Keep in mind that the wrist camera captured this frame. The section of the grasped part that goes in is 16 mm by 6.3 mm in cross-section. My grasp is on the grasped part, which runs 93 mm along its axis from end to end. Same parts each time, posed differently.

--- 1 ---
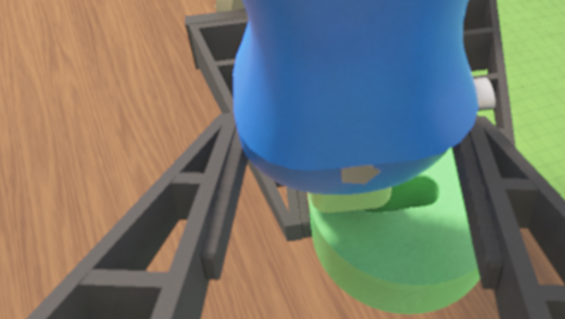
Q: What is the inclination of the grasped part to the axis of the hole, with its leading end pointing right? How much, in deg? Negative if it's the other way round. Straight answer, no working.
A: 1

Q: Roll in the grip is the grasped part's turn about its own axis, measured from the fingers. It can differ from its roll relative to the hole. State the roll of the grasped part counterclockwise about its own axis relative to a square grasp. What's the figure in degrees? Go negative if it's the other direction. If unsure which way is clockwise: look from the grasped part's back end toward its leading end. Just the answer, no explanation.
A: 8

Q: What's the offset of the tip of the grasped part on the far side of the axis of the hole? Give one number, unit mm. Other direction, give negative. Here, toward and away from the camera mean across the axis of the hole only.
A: -3

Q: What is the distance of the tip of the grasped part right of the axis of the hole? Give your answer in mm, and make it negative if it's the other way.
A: -10

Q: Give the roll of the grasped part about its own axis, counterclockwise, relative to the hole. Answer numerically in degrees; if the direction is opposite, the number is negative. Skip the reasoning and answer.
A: -2
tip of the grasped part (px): (350,197)

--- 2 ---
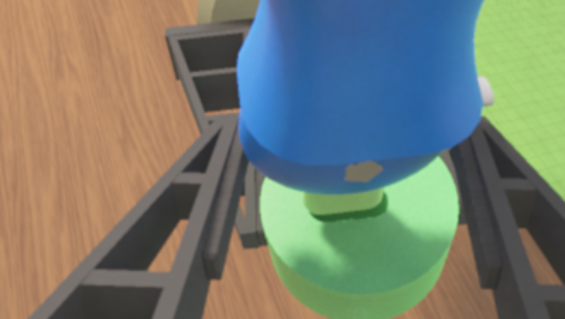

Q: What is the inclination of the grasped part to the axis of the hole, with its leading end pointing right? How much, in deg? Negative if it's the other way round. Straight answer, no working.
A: -4

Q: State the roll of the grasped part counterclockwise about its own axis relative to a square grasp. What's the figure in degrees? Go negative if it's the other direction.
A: 12

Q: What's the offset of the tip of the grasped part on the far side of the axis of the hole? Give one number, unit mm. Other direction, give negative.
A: -1

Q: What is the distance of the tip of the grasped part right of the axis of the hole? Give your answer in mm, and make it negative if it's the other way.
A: -1

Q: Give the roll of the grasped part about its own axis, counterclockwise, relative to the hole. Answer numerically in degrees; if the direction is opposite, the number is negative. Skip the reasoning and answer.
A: 3
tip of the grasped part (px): (342,198)

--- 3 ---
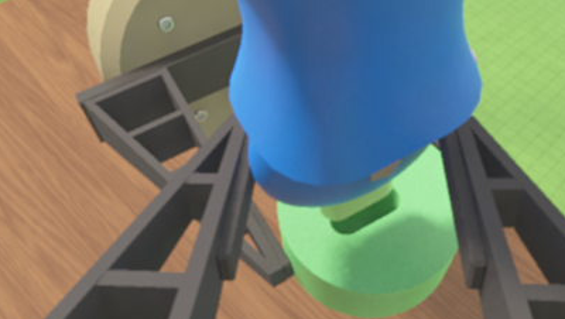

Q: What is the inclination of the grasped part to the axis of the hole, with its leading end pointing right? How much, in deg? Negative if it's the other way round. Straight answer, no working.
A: 4

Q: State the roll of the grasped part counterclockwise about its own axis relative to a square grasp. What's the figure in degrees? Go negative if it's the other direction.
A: 32

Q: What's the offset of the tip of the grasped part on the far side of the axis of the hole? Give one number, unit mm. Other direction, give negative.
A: -2

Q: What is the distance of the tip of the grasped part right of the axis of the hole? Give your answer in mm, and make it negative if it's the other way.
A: -2

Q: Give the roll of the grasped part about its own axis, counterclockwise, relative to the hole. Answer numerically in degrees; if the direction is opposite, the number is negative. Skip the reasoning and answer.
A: 0
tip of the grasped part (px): (356,196)

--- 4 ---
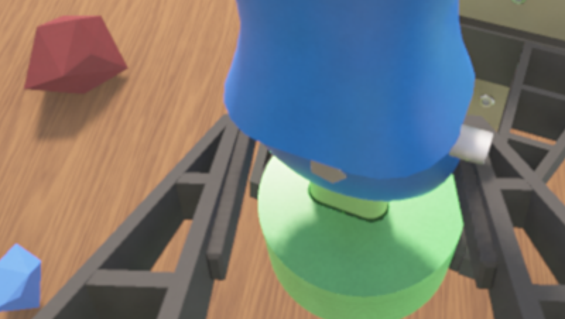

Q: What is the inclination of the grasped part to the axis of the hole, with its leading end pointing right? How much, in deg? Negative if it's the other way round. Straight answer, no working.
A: 0

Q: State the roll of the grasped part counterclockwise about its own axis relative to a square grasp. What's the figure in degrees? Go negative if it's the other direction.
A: -21

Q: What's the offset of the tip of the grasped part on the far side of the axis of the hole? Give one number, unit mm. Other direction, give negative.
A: 0

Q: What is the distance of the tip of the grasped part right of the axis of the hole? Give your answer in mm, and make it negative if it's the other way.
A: 0

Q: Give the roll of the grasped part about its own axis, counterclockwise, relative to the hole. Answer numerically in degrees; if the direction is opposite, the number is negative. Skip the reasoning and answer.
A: 0
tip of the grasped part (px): (348,197)

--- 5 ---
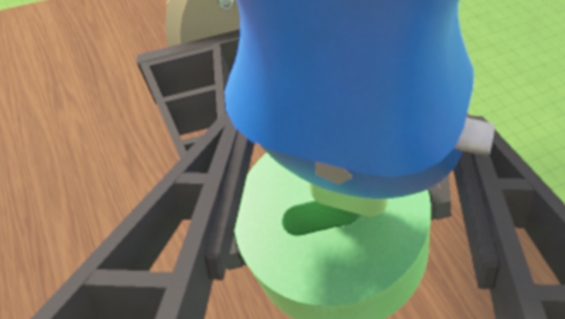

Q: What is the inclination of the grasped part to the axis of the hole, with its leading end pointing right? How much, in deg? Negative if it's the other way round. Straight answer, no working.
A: -6

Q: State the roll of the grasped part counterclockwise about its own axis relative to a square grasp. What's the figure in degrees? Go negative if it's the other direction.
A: -16

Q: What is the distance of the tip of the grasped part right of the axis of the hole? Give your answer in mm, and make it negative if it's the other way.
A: 6

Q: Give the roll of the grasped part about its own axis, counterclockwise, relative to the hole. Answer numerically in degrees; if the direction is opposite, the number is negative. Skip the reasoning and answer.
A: -30
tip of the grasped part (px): (348,196)

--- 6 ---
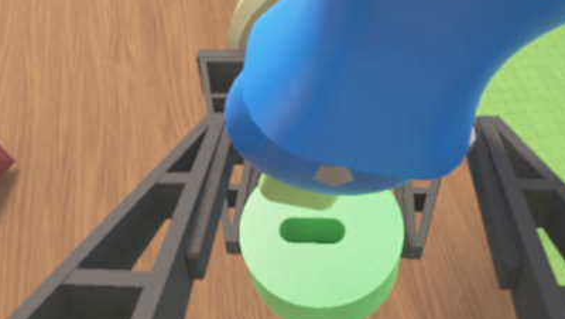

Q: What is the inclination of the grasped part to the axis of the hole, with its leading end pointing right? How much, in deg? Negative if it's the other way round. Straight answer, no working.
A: -19

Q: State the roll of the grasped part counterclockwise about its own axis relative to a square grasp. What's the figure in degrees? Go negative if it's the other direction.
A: 0

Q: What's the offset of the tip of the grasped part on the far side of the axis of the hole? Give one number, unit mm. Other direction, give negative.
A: -7

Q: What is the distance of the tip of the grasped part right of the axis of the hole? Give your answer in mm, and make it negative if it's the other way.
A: -2

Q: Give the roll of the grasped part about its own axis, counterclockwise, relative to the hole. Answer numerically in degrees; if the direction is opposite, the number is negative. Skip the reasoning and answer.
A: 0
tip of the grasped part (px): (296,193)
